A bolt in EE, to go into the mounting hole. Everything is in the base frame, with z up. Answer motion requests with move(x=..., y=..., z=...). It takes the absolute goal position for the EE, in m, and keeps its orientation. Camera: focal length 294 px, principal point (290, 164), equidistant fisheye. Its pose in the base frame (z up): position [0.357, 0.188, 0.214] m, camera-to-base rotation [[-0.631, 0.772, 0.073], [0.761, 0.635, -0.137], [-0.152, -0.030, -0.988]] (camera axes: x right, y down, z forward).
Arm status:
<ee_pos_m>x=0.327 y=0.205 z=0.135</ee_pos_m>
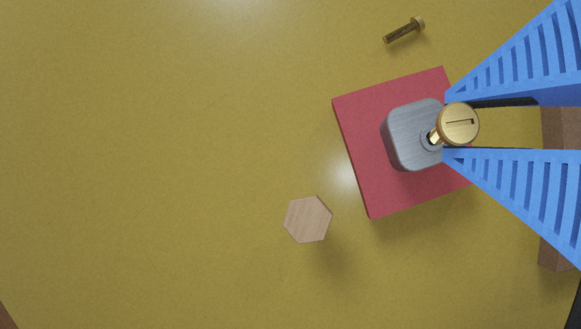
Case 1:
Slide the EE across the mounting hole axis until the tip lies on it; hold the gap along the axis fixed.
move(x=0.316, y=0.211, z=0.135)

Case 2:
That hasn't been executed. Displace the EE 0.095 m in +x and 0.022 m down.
move(x=0.422, y=0.205, z=0.113)
